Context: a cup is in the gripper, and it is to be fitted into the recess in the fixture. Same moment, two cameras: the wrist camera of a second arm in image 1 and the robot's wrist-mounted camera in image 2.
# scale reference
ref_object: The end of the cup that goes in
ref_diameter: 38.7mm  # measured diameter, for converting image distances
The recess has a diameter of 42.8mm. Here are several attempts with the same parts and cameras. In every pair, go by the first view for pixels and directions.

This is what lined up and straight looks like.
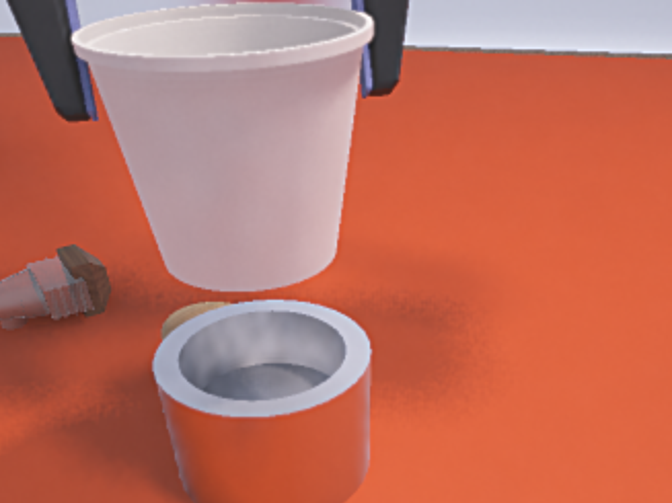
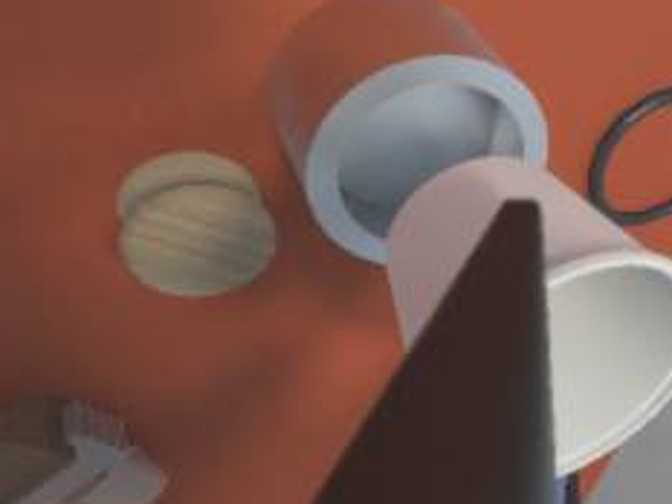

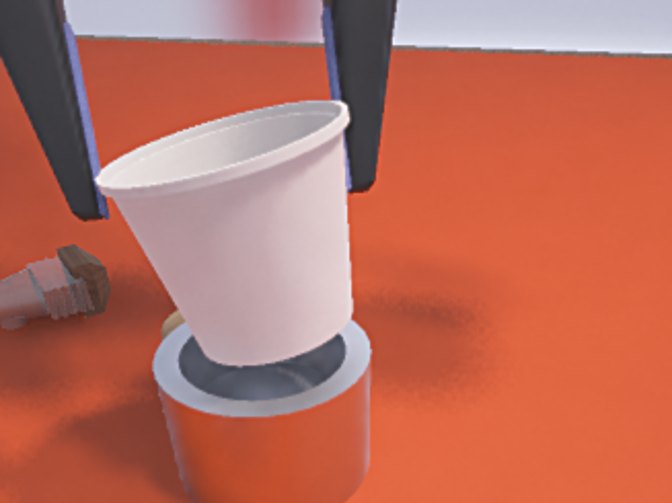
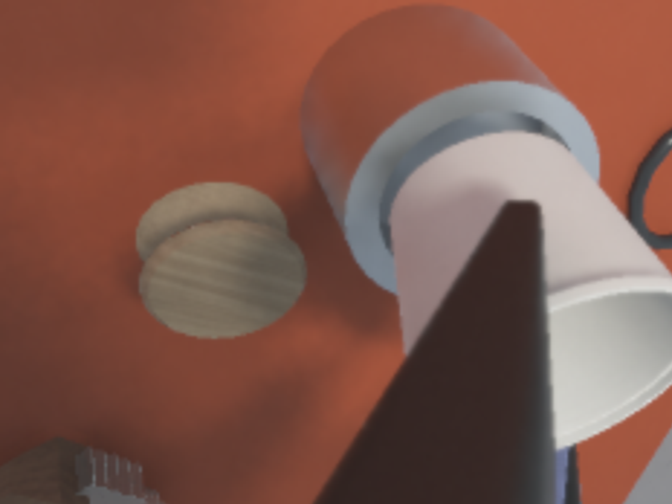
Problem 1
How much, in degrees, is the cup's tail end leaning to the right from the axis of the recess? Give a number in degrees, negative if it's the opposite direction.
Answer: -11
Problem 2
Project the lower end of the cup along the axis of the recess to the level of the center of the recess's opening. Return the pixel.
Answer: (278, 348)
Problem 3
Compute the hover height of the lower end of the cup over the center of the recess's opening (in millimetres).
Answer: 6.7 mm
